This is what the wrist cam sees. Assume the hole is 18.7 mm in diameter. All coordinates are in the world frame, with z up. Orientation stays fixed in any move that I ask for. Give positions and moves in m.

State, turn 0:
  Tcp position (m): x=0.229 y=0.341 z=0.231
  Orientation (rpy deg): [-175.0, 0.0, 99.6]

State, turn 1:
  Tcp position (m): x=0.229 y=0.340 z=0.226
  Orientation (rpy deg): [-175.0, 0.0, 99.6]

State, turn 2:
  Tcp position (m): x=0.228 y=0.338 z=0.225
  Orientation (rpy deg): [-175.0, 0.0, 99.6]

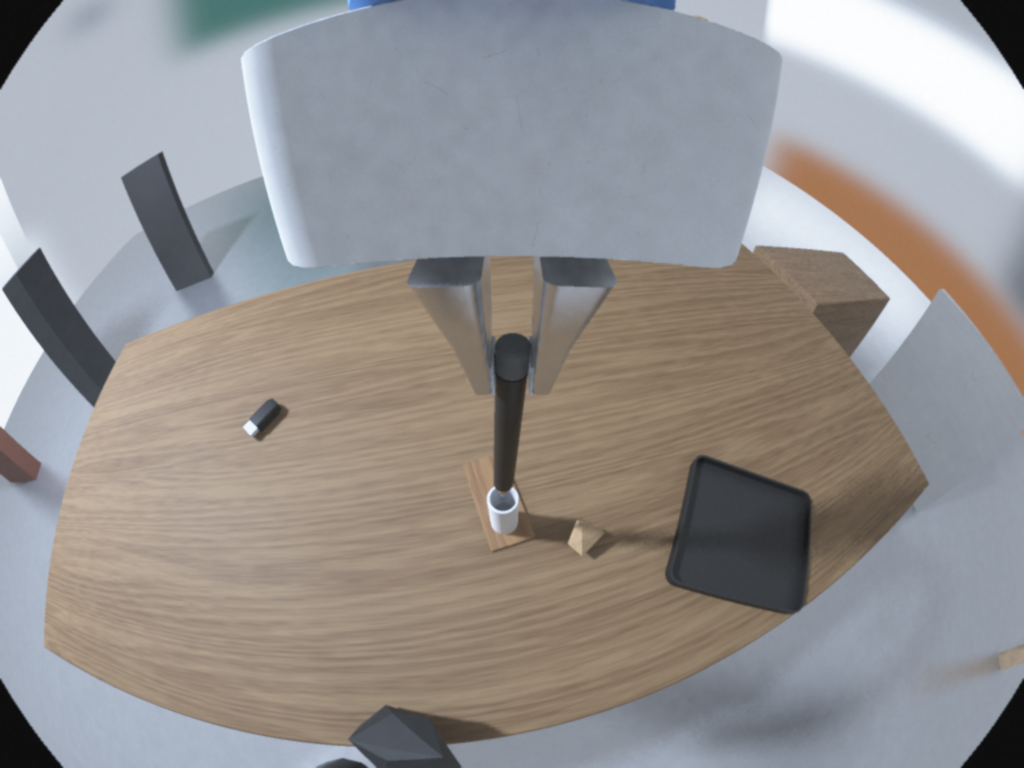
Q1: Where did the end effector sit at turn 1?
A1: x=0.229 y=0.340 z=0.226
